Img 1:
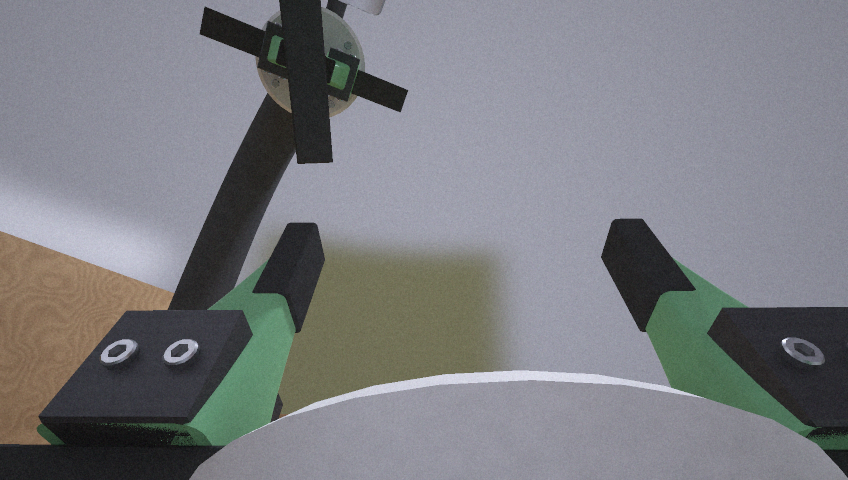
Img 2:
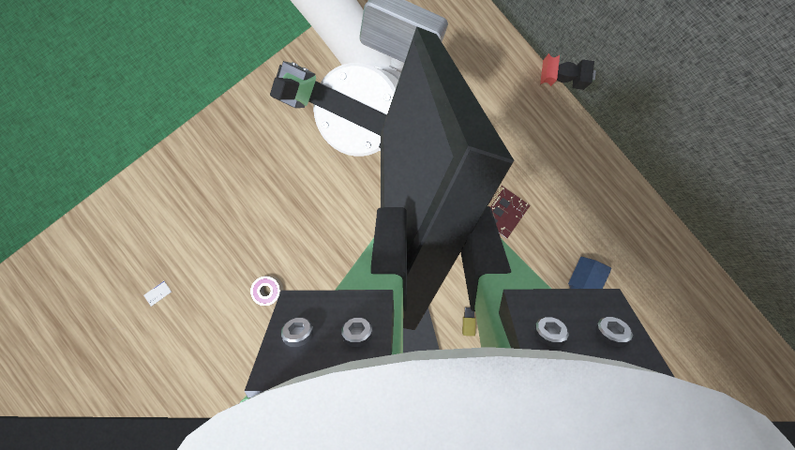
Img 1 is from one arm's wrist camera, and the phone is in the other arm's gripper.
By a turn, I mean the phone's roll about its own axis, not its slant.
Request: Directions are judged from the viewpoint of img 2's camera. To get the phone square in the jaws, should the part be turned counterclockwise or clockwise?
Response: counterclockwise

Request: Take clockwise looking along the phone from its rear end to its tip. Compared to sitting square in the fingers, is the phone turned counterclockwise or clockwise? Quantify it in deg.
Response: 20.6° clockwise

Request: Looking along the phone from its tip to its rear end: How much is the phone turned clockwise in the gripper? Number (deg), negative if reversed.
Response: -20.6

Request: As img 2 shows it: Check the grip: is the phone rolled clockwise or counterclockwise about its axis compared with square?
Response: clockwise
